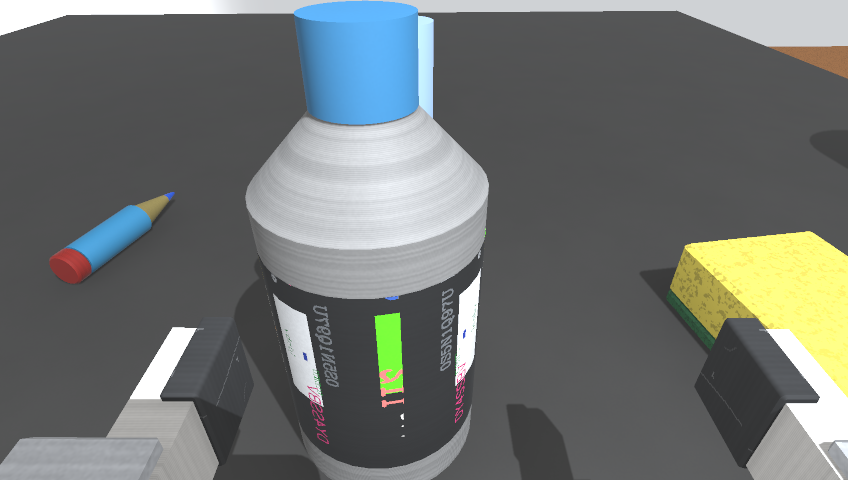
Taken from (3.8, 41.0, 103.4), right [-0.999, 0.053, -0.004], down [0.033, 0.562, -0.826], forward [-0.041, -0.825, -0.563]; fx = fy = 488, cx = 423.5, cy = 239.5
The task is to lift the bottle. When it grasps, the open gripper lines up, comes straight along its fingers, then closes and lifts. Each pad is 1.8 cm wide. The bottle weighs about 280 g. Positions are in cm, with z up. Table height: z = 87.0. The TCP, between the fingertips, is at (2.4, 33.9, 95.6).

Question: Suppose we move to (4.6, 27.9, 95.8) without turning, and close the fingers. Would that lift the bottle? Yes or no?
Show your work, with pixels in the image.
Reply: Open fingertips: (222, 204) and (536, 204)
Their height above the table: 8.8 cm
Way in: clear.
The fingers overlap it by 4.2 cm from their tips.
Width at the pads: 6.5 cm
Once gripped, the pads press on it head-on.
Weight: about 280 g
Center of mass: (378, 296)
The pads can hold that.
Answer: Yes

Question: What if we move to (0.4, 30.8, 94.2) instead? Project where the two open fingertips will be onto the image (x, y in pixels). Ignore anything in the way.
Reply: (355, 299) and (700, 300)

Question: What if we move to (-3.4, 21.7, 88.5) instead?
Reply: (453, 263) and (646, 263)

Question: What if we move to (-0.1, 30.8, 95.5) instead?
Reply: (369, 263) and (734, 263)

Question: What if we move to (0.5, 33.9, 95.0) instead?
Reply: (339, 369) and (782, 371)

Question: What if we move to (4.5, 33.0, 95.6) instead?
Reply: (163, 325) and (596, 326)

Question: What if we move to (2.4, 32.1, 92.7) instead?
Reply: (284, 376) and (637, 377)

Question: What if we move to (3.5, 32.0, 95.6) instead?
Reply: (218, 294) and (619, 294)
